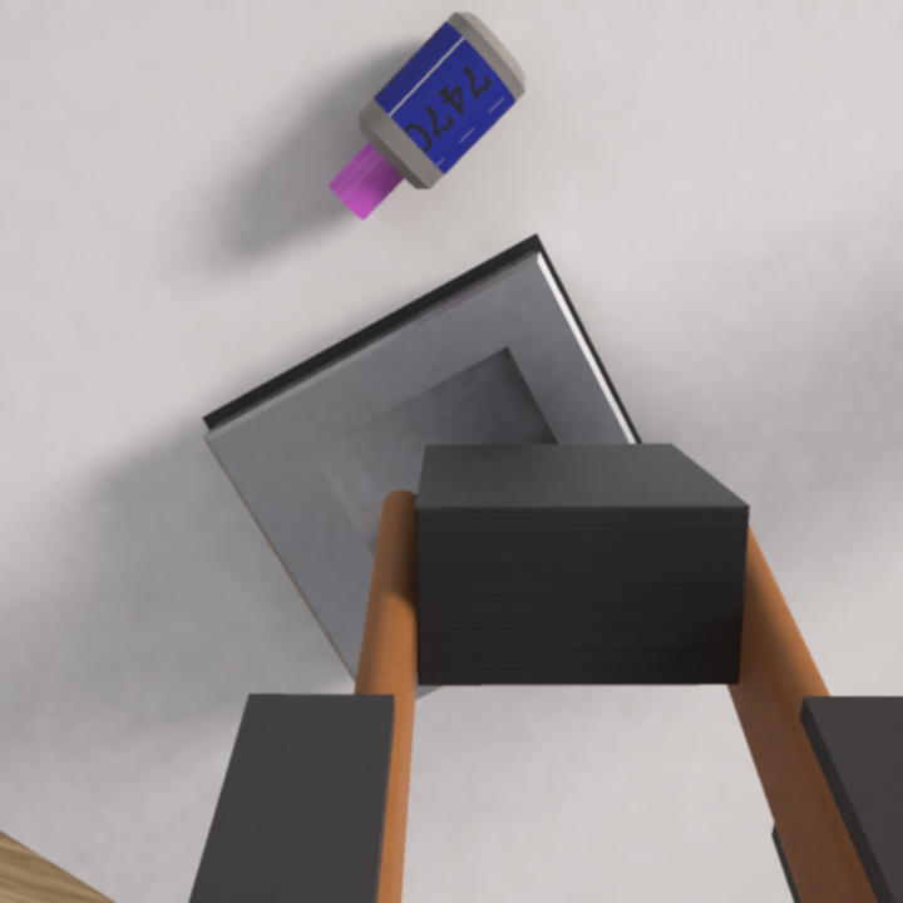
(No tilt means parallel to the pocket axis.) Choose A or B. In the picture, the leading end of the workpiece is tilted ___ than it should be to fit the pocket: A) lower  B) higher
A
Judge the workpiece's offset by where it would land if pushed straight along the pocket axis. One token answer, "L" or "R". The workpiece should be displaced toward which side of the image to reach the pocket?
L
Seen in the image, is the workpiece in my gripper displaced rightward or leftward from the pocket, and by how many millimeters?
Rightward, 19 mm
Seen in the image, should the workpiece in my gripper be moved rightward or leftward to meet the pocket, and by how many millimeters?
Leftward, 19 mm
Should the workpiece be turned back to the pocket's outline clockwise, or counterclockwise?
counterclockwise
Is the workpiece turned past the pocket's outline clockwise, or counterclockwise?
clockwise
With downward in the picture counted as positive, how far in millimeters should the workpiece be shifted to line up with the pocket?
-3 mm
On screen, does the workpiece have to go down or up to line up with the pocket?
Up
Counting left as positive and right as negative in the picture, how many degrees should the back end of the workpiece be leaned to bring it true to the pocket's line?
-2°
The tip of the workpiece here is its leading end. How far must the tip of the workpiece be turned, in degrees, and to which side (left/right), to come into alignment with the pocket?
2 degrees, left
